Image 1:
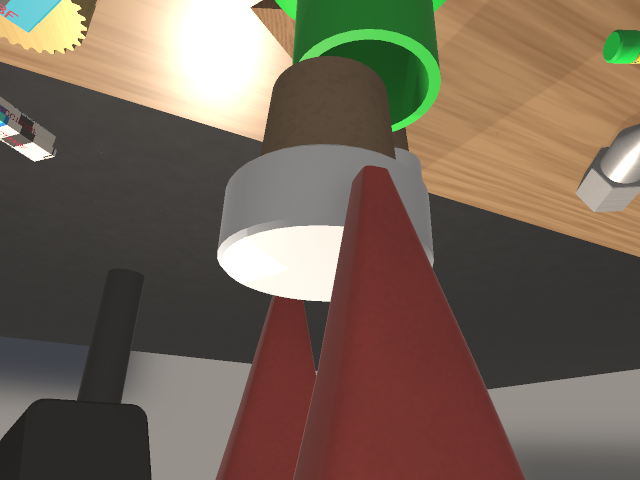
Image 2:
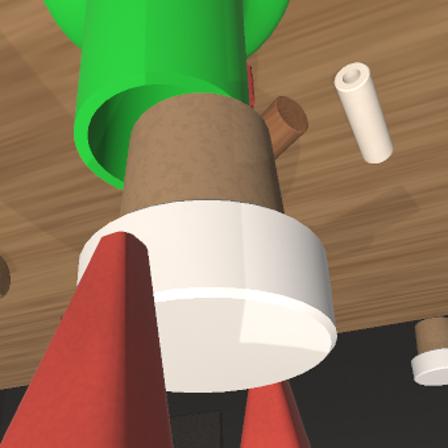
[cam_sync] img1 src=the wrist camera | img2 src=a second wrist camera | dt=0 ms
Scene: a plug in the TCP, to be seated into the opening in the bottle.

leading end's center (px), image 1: [329, 100]
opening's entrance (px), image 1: [364, 90]
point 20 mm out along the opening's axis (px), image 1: [365, 156]
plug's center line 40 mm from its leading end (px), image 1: [325, 252]
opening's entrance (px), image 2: [164, 144]
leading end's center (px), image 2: [200, 147]
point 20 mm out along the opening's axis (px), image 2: [163, 223]
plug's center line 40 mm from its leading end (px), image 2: [204, 332]
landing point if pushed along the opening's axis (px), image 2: [200, 126]
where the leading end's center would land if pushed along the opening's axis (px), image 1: [329, 83]
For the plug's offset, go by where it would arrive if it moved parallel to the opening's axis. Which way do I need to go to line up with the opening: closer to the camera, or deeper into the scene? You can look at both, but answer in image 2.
Deeper into the scene.
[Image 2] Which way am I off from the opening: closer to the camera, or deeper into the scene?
Closer to the camera.
